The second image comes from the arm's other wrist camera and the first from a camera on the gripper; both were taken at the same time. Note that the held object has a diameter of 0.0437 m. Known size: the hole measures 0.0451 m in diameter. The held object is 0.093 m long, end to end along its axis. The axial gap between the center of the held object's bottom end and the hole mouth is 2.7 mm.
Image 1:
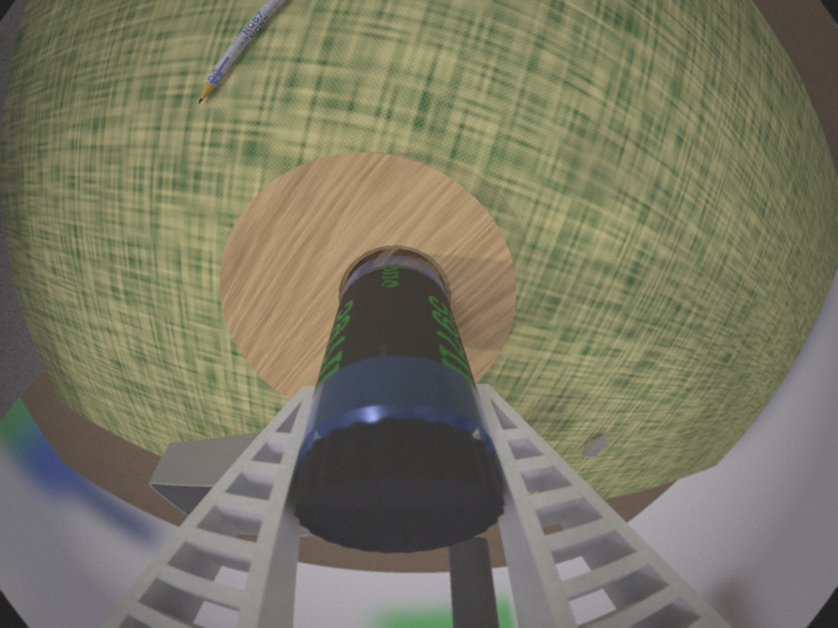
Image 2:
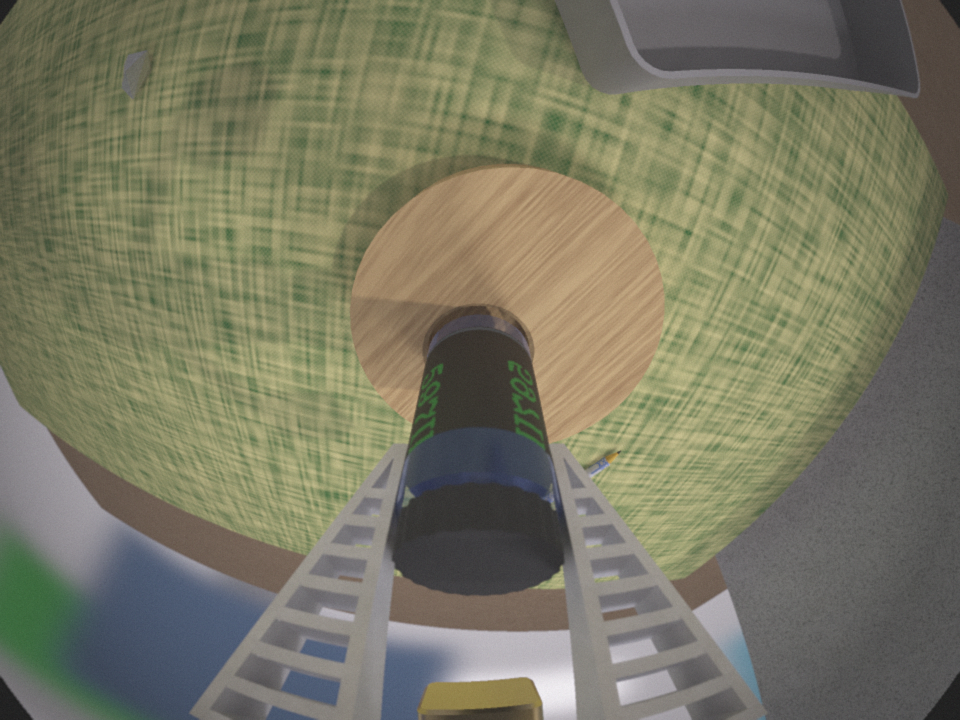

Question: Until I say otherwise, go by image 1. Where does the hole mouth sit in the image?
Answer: (394, 299)
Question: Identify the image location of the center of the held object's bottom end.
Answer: (394, 302)
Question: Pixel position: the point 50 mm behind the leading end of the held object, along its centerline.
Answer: (395, 383)
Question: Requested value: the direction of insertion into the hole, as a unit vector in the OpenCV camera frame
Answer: [-0.07, -0.47, 0.88]
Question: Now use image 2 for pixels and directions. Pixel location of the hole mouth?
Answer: (478, 354)
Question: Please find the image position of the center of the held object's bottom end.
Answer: (478, 358)
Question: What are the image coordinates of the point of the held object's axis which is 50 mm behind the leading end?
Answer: (478, 443)
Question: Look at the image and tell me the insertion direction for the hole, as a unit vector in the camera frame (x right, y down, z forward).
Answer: [0.00, -0.53, 0.85]
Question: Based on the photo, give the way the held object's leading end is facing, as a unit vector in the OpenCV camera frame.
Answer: [0.00, -0.53, 0.85]
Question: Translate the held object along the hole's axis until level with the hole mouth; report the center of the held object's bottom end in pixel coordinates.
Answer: (478, 354)
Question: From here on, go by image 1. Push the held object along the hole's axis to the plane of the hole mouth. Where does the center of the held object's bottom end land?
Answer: (394, 299)
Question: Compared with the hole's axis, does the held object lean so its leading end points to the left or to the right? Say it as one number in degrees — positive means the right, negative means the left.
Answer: -0.1
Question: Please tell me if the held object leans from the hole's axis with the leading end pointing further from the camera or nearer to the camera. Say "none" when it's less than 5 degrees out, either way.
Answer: none
